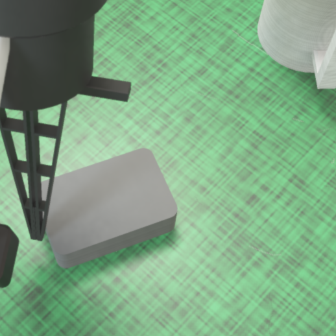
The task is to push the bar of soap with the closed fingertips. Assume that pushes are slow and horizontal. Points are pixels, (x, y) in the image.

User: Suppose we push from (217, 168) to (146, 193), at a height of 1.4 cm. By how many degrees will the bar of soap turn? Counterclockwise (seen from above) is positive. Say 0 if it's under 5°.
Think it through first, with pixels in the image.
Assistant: In the image, it goes mostly left.
The center of mass is at (105, 207).
The push's line passes through the center of mass.
Pushing left, through the center of mass, slides it with almost no turn.
Answer: 0
